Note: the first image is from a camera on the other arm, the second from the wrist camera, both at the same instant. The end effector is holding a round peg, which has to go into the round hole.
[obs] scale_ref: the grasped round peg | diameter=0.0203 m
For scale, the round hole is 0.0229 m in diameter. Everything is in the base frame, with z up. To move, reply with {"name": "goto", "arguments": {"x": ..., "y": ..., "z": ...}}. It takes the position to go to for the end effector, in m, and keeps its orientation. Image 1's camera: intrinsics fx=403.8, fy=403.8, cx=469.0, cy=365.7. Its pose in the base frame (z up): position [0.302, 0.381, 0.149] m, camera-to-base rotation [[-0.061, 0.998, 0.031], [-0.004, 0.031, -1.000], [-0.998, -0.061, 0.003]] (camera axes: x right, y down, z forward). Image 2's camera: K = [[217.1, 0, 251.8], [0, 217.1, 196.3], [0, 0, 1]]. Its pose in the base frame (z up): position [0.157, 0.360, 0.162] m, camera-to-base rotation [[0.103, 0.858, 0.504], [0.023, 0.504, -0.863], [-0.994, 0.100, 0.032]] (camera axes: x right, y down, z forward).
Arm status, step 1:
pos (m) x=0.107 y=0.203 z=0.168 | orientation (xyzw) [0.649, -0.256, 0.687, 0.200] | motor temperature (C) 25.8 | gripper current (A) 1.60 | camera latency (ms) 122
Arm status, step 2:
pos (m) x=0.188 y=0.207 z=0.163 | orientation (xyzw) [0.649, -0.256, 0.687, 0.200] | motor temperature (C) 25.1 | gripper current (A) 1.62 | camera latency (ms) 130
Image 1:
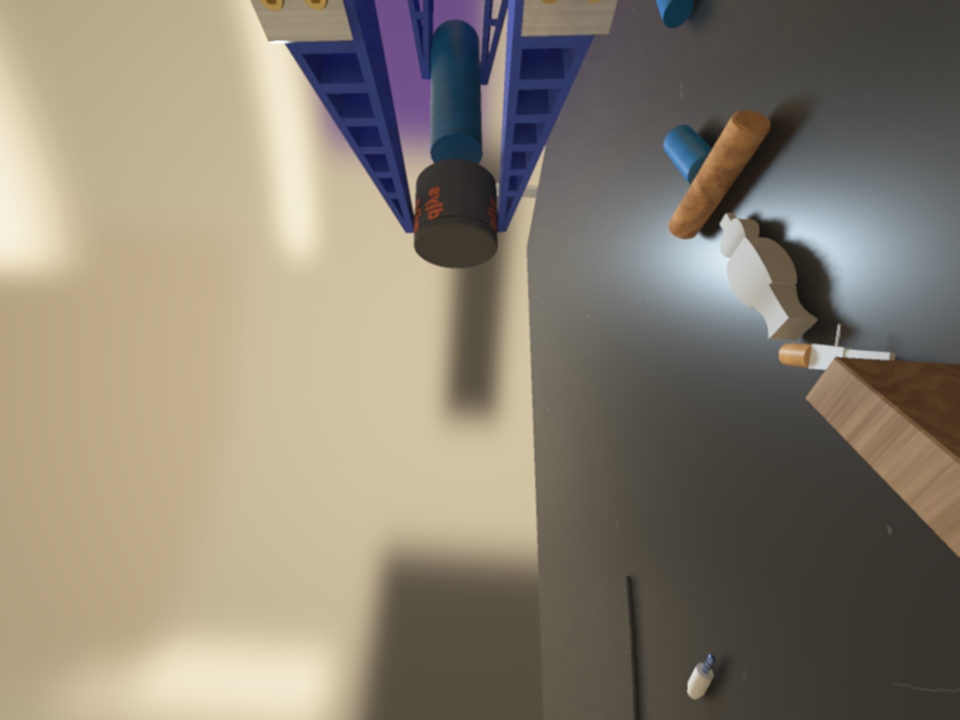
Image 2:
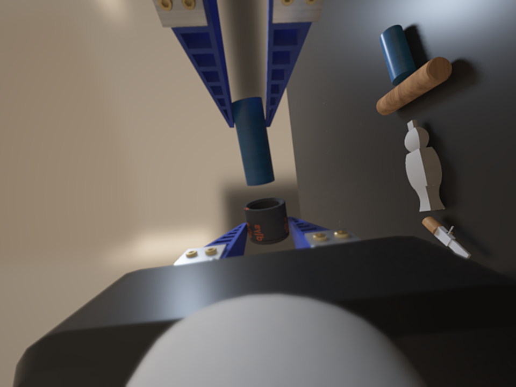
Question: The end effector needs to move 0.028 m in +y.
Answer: {"name": "goto", "arguments": {"x": 0.188, "y": 0.235, "z": 0.163}}

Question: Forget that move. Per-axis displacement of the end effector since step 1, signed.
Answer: x=0.081 y=0.004 z=-0.005
